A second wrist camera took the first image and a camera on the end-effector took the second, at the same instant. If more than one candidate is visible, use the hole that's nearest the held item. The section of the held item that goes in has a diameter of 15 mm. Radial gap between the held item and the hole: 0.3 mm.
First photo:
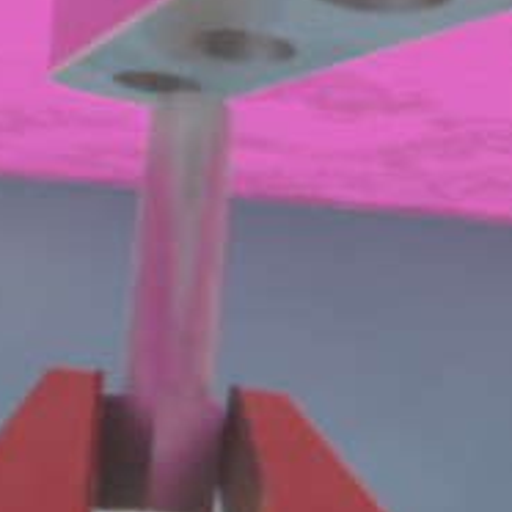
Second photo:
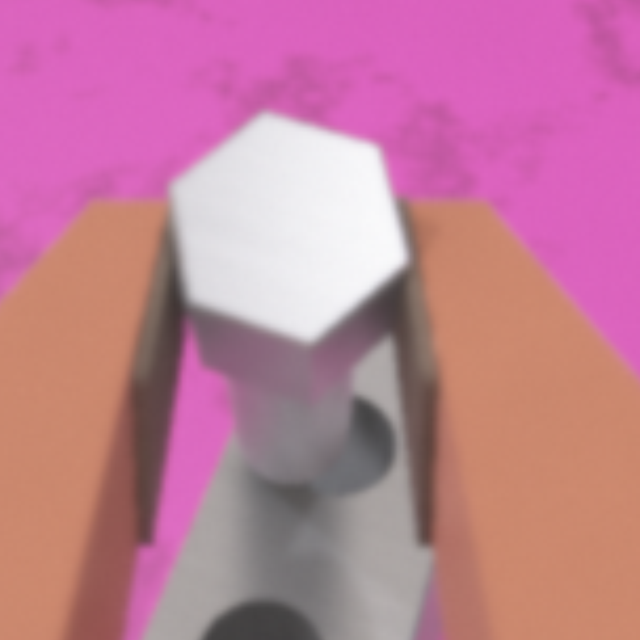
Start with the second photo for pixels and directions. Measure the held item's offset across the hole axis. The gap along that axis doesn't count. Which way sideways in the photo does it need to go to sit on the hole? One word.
right
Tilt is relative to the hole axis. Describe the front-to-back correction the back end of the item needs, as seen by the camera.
Leaning away from the camera
